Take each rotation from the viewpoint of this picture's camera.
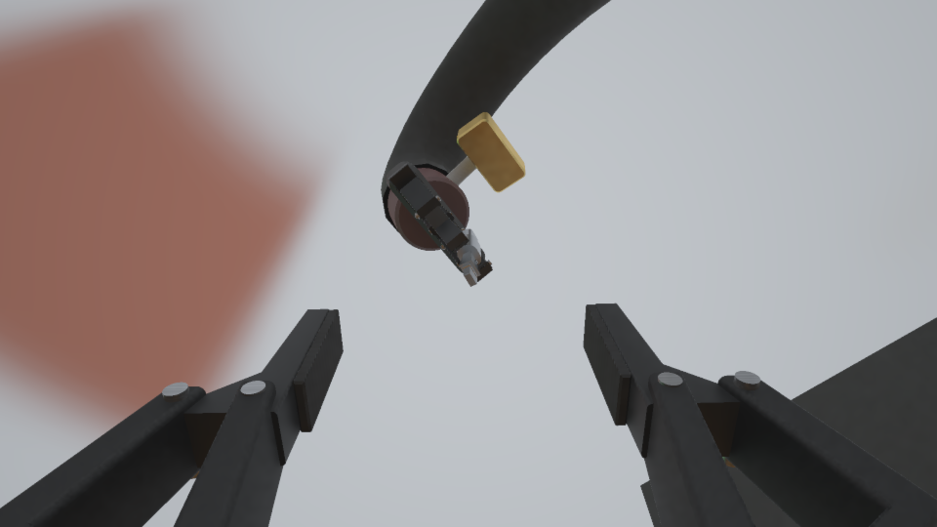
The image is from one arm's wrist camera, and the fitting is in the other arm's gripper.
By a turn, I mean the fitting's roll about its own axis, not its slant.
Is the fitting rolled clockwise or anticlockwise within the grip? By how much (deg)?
clockwise, 8.4°
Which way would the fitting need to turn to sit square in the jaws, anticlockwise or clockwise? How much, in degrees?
anticlockwise, 8.4°
